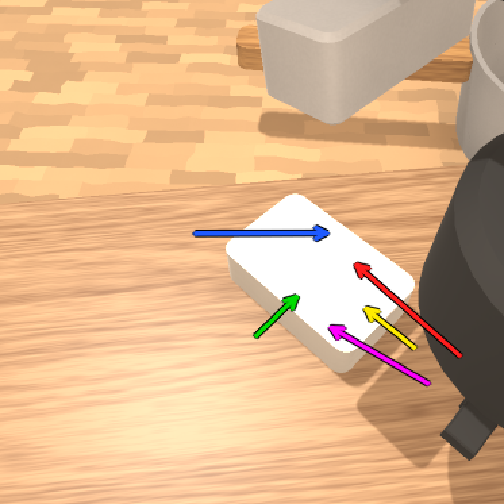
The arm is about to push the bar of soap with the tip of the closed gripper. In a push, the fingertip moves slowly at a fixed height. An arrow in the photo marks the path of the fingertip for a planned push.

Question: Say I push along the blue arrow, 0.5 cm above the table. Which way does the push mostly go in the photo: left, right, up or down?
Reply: right

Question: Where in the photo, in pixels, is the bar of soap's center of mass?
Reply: [316, 277]

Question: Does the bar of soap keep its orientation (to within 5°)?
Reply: No
